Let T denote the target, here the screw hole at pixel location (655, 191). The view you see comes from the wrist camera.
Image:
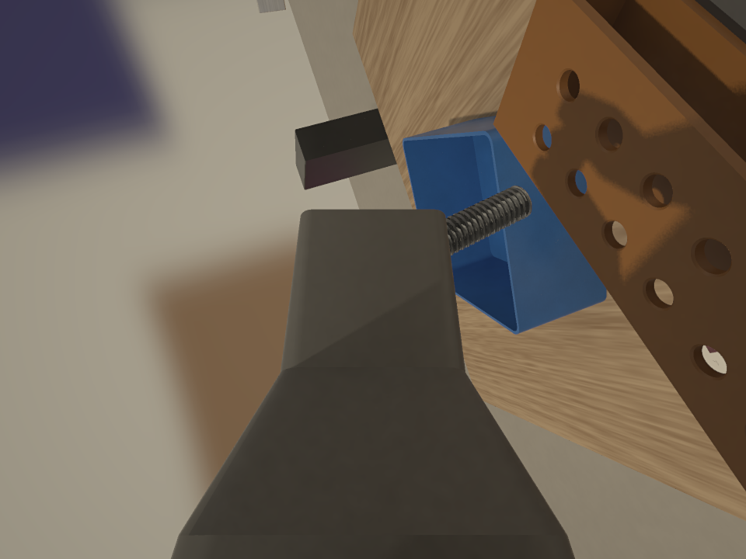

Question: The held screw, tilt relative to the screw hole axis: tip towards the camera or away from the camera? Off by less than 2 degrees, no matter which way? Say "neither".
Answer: away
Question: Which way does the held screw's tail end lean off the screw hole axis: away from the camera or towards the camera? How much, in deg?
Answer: towards, 5 degrees
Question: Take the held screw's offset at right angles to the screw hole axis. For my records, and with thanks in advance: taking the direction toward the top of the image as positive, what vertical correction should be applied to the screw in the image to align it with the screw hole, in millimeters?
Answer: -6 mm
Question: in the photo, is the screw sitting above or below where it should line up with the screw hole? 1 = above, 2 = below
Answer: 1
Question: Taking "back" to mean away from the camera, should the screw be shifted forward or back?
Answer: back
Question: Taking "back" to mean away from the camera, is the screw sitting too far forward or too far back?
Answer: too far forward
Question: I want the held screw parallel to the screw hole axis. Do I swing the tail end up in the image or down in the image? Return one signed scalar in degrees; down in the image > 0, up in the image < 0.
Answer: -8
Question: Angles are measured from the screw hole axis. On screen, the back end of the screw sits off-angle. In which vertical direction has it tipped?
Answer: Down
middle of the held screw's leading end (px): (520, 201)
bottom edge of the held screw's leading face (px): (527, 216)
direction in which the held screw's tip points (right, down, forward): [0.87, -0.43, 0.25]
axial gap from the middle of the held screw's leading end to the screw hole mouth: 32 mm
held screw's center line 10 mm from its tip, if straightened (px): (468, 217)
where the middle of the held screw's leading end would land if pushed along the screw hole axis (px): (672, 152)
